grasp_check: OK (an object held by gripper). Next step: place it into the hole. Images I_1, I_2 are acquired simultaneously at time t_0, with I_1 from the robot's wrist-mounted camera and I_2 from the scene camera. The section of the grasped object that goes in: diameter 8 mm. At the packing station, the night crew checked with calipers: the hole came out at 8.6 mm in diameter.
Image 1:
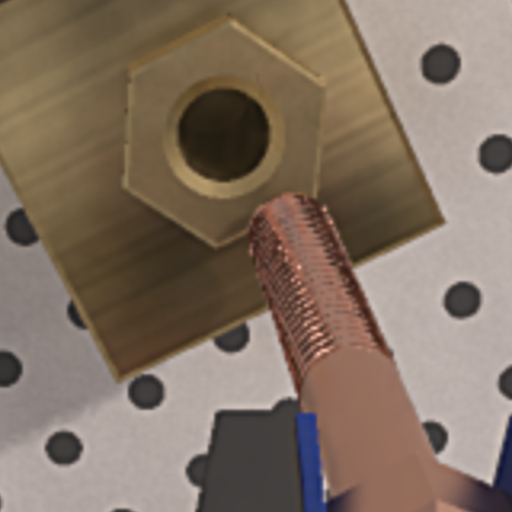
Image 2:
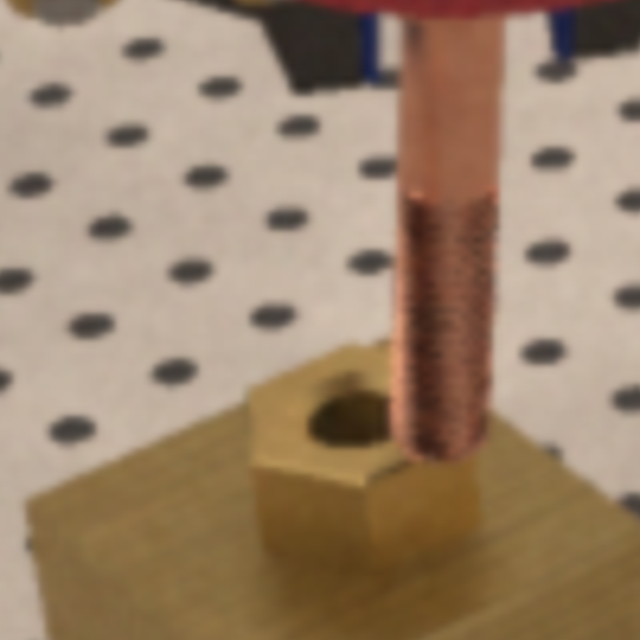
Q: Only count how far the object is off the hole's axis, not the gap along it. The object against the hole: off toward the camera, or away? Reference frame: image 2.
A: toward the camera

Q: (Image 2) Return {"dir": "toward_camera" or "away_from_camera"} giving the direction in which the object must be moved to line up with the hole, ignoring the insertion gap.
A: {"dir": "away_from_camera"}

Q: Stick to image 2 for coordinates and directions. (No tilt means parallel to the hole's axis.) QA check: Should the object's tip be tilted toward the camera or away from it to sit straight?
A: The tip should be tilted 13° toward the camera.

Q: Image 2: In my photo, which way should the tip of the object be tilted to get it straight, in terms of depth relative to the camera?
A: Toward the camera

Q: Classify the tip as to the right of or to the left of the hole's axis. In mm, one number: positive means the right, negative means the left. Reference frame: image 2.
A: 6.3

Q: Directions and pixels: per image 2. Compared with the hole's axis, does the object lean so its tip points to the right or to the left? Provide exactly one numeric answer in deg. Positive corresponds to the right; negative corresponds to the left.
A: -5

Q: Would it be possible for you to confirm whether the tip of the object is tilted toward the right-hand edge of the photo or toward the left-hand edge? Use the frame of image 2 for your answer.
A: It is tilted toward the left-hand edge.
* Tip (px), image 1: [288, 231]
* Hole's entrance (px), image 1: [224, 137]
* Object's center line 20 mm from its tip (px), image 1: [328, 333]
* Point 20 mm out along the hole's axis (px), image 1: [236, 171]
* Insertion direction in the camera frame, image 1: [0.01, -0.32, 0.95]
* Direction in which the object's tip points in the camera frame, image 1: [-0.07, -0.52, 0.85]
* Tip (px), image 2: [440, 431]
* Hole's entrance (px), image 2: [357, 409]
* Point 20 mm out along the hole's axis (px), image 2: [331, 203]
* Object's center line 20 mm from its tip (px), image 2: [445, 257]
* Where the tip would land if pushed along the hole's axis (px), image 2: [443, 454]
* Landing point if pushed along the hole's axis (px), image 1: [286, 227]

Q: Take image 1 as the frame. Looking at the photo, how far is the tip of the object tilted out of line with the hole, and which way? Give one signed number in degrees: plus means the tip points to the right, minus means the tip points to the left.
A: -5°

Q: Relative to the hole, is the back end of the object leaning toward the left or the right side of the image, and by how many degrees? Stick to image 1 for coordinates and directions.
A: Toward the right side, 5 degrees
